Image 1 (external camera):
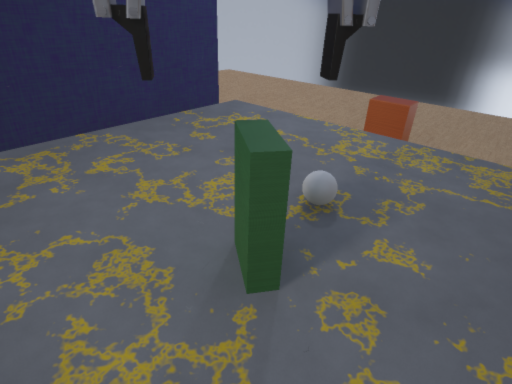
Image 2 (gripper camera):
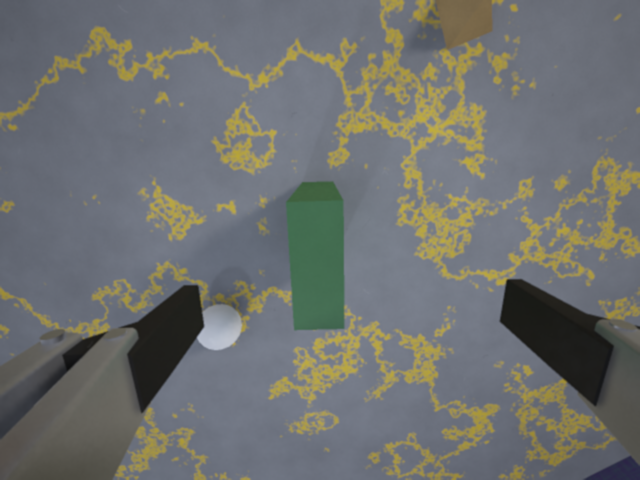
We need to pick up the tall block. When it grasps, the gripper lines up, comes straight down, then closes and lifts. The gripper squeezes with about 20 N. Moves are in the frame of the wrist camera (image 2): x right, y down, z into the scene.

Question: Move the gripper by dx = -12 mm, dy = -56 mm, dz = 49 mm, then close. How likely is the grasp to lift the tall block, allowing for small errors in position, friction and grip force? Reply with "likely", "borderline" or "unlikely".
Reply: borderline

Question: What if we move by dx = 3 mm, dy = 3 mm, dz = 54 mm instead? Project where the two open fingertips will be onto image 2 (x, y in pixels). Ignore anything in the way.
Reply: (247, 289) and (446, 285)

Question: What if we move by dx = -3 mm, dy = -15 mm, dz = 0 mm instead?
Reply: (193, 265) and (494, 259)

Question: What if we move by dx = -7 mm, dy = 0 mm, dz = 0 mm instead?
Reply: (181, 306) and (482, 301)

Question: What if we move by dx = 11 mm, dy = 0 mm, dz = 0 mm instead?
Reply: (230, 306) and (532, 301)

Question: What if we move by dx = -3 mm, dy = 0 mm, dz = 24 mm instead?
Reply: (215, 294) and (460, 289)

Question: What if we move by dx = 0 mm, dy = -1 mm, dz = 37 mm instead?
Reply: (232, 286) and (454, 282)

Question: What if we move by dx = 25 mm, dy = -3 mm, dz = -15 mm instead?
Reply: (263, 307) and (617, 300)
